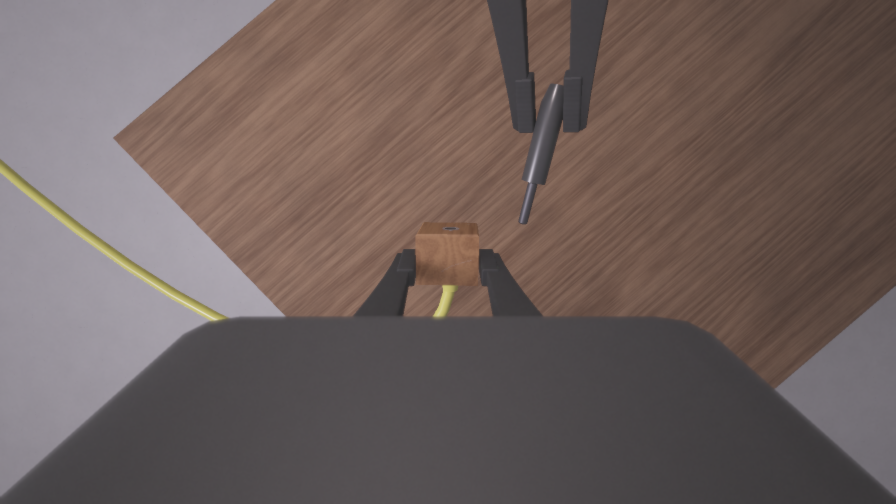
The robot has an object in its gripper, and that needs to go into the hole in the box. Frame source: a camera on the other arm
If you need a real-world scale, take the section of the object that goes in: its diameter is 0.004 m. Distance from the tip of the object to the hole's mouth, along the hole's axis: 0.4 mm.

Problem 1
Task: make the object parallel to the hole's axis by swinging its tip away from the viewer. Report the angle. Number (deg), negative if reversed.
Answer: -2
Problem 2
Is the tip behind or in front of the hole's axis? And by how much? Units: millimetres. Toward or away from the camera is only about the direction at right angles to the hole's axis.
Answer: Behind, 12.5 mm
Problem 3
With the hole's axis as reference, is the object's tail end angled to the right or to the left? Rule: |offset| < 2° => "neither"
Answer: Right
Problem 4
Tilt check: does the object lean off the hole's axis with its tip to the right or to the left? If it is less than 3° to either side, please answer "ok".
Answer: Left
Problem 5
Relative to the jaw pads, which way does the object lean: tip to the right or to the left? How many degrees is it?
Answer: Left, 11°
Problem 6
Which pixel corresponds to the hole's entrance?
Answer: (450, 228)
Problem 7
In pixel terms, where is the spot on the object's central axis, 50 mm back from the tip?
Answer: (554, 100)
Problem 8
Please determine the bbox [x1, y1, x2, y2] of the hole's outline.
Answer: [445, 227, 456, 229]
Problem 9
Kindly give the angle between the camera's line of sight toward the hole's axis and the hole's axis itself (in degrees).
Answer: 79°
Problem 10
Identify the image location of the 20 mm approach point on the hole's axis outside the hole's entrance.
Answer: (451, 178)
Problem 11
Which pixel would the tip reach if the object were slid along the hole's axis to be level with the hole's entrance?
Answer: (522, 224)
